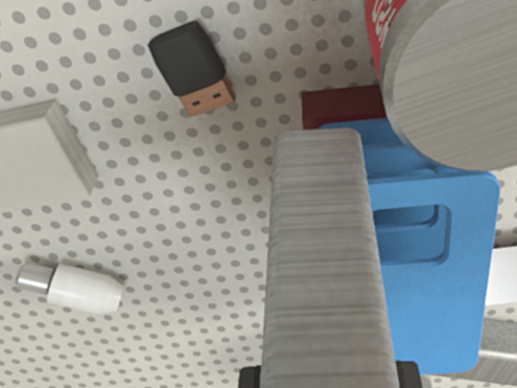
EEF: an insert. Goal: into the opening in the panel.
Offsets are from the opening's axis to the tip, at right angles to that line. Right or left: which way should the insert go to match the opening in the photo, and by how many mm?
Right, 20.5 mm

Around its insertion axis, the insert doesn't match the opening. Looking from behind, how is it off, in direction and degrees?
Clockwise by 3°

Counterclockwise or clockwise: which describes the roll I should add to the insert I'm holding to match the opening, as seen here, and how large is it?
Counterclockwise, 3°.

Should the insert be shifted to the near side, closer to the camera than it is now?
No

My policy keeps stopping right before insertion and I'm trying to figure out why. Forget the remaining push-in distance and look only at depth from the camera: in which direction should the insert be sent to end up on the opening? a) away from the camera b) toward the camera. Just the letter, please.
a
